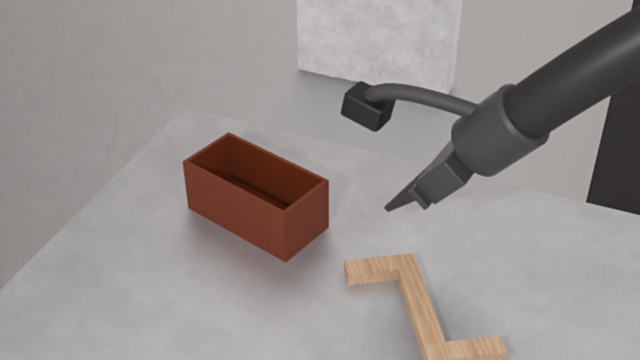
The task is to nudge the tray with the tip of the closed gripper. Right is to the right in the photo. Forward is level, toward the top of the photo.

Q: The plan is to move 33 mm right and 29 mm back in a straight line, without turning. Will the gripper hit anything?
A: No
